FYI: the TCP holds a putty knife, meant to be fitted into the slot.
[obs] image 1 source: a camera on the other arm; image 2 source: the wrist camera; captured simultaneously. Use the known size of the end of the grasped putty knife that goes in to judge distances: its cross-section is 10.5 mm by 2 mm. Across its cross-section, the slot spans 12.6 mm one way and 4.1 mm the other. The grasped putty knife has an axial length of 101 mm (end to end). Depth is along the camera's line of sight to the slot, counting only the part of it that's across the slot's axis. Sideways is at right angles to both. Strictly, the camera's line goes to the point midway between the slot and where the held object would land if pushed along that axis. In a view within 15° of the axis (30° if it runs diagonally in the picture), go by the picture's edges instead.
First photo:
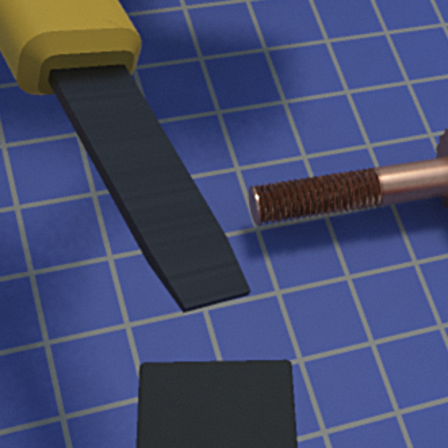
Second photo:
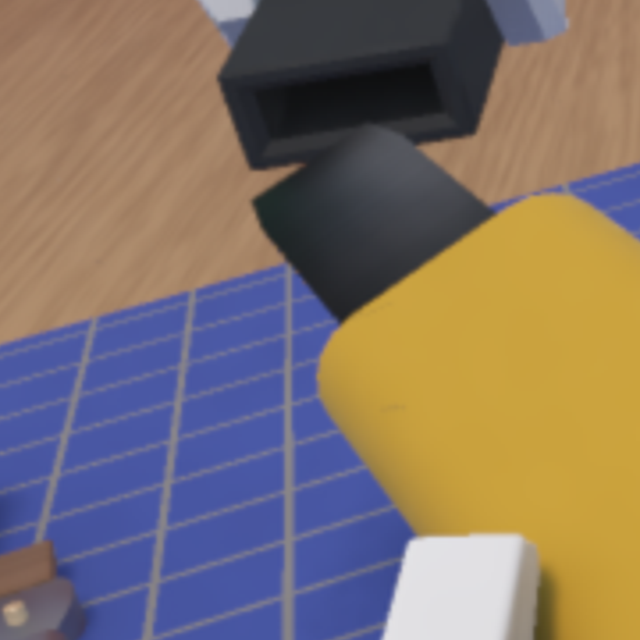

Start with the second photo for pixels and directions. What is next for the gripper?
Swing the putty knife's rear end 16 degrees left and 22 degrees away from the camera, pivoting on its tip. Roll it 17 degrees clockwise, as seen from its rear end. Then guide it straight in.
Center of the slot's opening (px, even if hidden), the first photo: (216, 377)
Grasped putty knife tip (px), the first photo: (217, 301)
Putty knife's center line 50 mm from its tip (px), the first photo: (53, 13)
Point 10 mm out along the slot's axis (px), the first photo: (215, 305)
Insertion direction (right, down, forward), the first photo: [0.08, 0.85, -0.53]
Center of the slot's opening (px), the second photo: (348, 106)
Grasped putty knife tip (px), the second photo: (313, 166)
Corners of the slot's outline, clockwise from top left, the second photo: (250, 95), (428, 67), (443, 117), (268, 146)
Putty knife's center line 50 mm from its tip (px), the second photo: (543, 394)
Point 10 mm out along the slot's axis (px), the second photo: (320, 170)
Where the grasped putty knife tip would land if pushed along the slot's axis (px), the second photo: (341, 101)
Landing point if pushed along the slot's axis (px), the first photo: (219, 375)
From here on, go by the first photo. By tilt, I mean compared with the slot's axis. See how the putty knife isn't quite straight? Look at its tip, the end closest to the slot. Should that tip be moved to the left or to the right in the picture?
Left
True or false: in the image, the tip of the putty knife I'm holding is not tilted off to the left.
True
